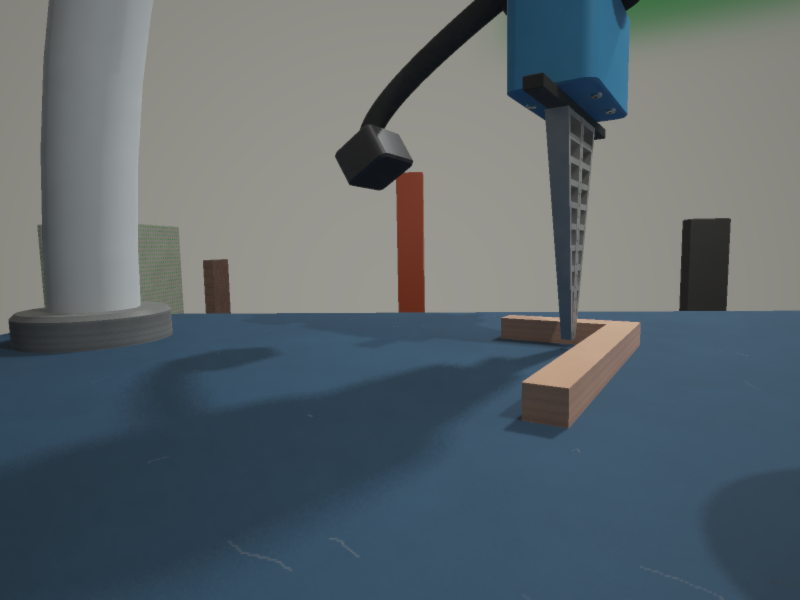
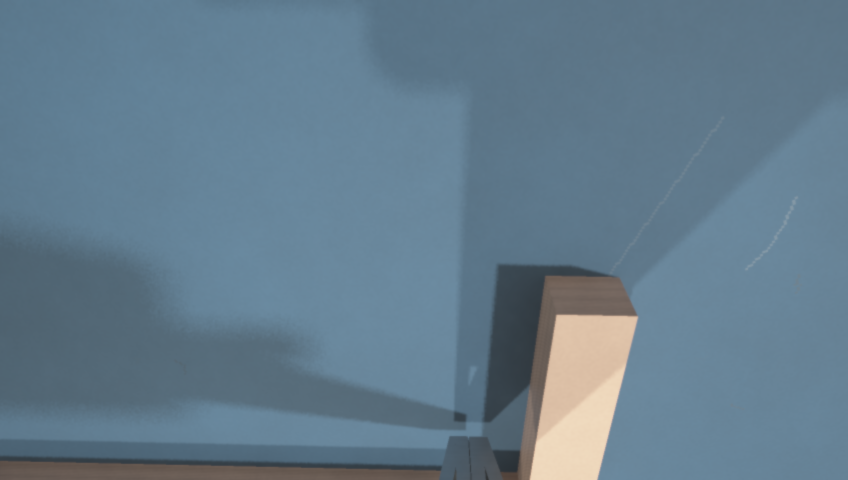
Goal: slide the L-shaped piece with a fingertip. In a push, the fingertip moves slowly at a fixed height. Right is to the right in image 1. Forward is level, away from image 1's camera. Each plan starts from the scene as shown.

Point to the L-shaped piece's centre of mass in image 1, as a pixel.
(582, 348)

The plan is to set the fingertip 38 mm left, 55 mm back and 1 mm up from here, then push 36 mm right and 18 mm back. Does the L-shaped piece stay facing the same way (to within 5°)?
No

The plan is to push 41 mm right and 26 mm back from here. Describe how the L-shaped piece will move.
It slides, and turns clockwise by about 20° (seen from above).

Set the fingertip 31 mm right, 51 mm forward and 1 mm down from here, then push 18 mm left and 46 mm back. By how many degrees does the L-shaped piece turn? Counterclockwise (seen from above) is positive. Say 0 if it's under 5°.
0

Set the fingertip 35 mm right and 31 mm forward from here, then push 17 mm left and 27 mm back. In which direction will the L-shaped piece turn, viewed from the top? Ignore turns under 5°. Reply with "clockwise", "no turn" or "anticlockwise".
no turn

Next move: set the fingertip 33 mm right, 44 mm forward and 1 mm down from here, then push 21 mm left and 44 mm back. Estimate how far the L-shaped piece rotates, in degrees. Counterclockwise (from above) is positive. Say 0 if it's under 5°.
0

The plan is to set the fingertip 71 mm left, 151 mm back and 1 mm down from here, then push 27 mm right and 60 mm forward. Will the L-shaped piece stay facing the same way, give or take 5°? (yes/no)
yes

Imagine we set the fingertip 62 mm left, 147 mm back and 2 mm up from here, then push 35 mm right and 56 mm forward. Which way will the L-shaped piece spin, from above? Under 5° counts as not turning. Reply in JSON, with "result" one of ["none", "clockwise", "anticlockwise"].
{"result": "none"}

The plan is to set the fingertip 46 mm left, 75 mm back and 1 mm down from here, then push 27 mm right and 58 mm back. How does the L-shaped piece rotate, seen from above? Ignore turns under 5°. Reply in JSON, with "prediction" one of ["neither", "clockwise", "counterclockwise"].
{"prediction": "counterclockwise"}

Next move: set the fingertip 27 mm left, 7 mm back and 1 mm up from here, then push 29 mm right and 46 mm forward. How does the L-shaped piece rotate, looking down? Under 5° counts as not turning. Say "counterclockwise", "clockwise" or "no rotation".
clockwise

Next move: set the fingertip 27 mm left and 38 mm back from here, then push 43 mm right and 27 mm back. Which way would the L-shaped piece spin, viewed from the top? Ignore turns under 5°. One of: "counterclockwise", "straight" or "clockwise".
counterclockwise

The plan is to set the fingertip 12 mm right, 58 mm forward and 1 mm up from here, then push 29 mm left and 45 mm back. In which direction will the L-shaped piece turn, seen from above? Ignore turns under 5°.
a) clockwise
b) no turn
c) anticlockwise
c
